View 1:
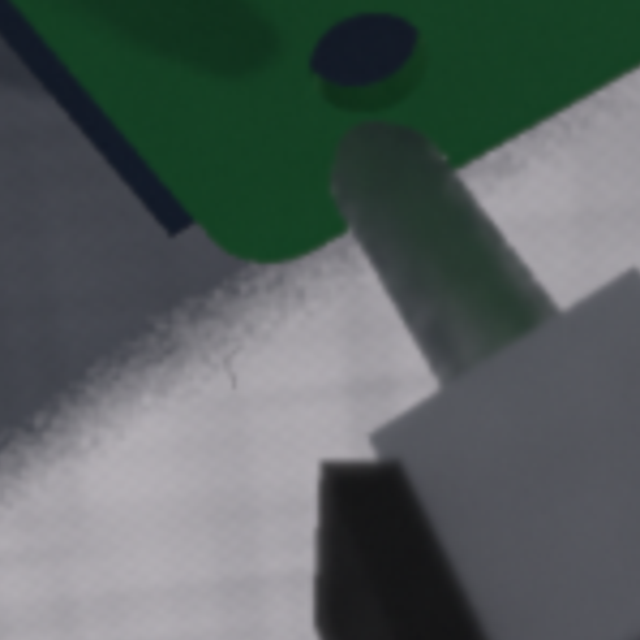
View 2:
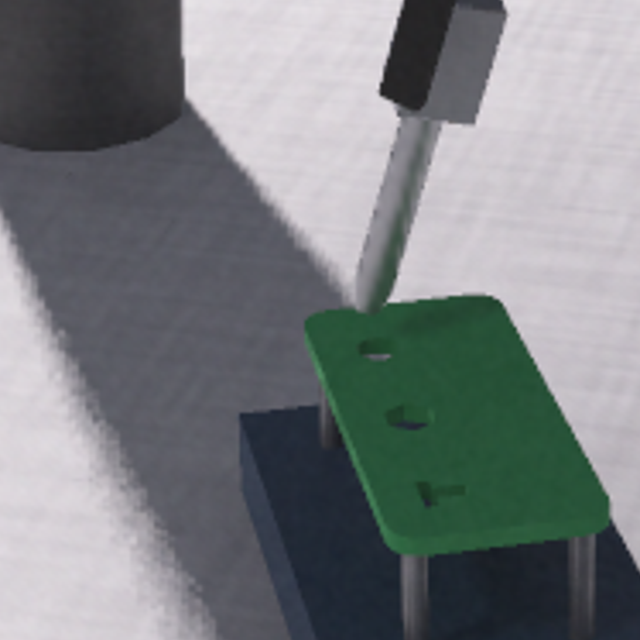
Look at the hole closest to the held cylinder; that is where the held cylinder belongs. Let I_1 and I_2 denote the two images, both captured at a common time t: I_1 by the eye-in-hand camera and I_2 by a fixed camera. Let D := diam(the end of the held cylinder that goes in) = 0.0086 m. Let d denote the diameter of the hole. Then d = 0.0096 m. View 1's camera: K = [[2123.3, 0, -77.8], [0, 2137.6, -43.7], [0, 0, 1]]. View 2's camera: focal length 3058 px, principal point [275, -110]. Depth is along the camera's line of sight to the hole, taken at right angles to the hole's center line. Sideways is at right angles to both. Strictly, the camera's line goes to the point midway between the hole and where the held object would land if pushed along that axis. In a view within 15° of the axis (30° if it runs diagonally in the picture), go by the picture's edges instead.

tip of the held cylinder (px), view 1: [373, 157]
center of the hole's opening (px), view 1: [368, 63]
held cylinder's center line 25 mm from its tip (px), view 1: [454, 279]
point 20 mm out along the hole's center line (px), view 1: [422, 213]
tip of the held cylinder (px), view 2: [367, 306]
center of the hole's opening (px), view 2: [378, 348]
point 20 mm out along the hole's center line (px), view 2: [377, 262]
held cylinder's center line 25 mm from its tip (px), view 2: [396, 208]
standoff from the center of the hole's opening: 8.8 mm
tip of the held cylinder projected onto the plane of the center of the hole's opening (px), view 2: [368, 343]
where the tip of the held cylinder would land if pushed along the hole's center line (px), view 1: [352, 94]
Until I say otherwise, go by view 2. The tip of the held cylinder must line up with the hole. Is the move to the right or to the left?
right
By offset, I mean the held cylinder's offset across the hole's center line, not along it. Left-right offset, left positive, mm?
2.2 mm
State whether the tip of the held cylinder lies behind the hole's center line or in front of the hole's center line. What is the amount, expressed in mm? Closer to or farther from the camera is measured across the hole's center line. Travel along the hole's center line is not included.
2.2 mm behind
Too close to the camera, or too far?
Too far.
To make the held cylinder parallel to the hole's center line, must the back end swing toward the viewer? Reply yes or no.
no
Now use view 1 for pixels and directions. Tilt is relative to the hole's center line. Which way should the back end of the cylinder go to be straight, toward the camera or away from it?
Away from the camera, by 15°.
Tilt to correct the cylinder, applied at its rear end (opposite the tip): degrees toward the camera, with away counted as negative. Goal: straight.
-15°
